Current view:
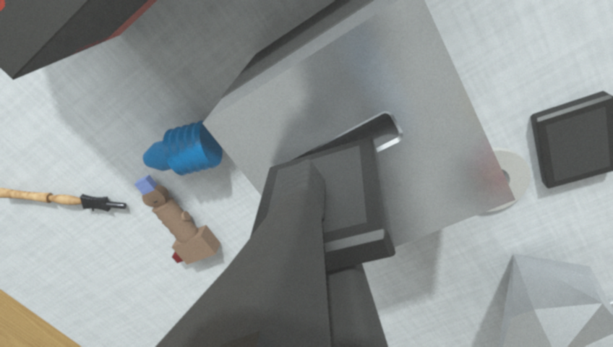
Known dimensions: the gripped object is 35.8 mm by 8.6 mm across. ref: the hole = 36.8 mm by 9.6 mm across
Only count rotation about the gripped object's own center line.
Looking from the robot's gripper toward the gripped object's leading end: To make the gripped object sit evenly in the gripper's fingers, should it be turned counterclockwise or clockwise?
counterclockwise
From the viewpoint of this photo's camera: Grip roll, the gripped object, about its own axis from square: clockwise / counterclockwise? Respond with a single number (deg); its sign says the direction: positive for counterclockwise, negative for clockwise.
-12
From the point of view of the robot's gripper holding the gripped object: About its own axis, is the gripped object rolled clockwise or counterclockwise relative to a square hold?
clockwise
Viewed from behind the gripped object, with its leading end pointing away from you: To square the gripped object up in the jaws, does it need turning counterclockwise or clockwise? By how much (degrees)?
12° counterclockwise
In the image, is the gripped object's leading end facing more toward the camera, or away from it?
away
